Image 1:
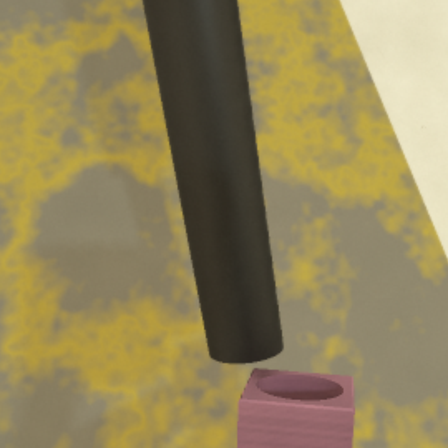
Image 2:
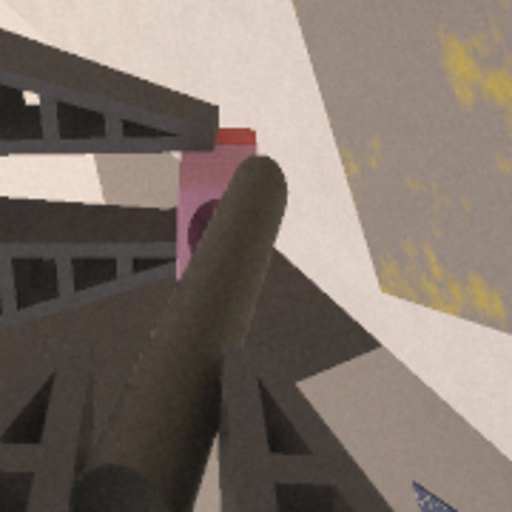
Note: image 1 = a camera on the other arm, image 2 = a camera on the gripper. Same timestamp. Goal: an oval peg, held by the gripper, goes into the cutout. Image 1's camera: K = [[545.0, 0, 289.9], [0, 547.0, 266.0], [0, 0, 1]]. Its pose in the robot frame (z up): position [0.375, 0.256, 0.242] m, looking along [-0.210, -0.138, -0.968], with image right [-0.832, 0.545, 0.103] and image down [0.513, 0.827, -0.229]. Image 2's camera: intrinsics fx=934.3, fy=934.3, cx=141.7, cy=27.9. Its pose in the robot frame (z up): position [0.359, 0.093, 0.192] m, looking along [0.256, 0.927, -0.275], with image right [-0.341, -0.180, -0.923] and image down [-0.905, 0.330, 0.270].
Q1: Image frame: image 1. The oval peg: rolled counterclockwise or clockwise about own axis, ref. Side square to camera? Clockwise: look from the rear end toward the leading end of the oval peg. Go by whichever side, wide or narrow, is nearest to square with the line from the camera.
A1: clockwise

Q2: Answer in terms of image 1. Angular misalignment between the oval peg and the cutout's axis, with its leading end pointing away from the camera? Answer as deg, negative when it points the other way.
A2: 10.2

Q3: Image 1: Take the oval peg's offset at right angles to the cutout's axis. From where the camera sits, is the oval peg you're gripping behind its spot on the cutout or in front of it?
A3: Behind

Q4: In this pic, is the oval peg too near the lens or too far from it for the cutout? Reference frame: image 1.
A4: Too far

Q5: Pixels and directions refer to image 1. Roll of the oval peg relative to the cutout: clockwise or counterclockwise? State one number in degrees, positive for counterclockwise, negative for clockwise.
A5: -0.8

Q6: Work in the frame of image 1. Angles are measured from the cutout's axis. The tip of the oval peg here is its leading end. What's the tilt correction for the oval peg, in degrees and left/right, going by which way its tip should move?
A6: 9.3° left
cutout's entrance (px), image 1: (299, 386)
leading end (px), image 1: (246, 349)
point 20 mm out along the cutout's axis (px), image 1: (305, 276)
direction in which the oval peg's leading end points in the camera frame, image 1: [0.11, 0.93, 0.35]
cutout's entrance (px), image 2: (218, 236)
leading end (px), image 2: (258, 194)
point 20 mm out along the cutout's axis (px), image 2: (220, 301)
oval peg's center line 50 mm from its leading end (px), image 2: (203, 330)
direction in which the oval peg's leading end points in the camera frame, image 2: [0.25, -0.17, 0.95]
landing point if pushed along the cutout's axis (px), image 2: (257, 183)
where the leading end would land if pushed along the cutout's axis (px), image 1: (245, 368)
